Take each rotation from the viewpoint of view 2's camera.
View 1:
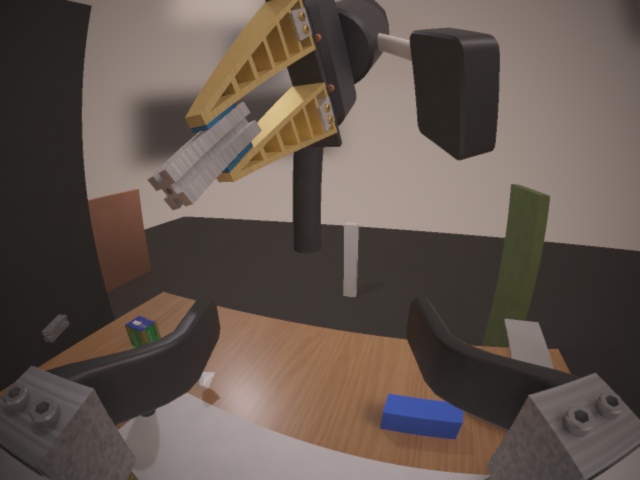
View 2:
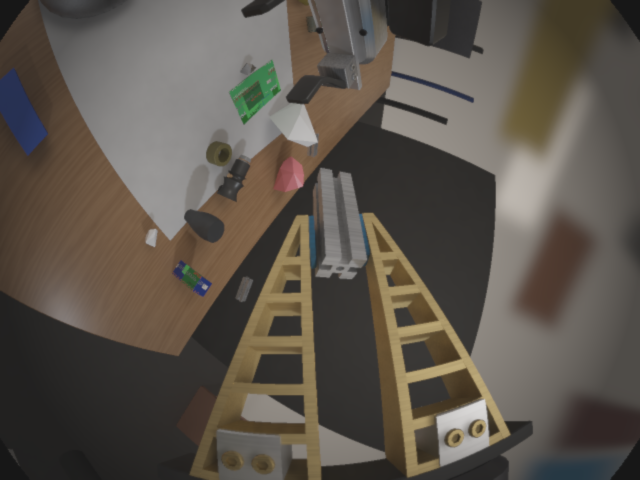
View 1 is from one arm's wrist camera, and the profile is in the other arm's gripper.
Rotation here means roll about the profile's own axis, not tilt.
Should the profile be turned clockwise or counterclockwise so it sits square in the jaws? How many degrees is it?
counterclockwise, 14 degrees
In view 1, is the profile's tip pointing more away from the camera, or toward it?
toward
